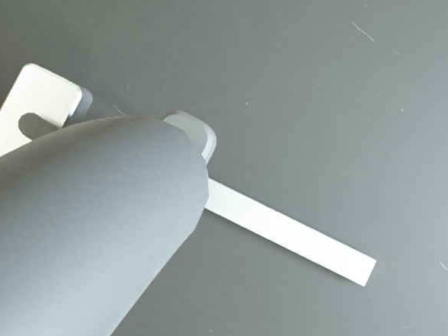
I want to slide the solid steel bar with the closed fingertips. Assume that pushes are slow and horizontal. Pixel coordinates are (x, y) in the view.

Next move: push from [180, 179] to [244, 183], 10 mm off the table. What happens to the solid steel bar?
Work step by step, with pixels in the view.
In the view, it goes mostly right.
The center of mass is at [285, 230].
The push's line passes above the center of mass.
Pushing right, above the center of mass, turns it clockwise.
Answer: It slides, and turns clockwise by about 10° (seen from above).
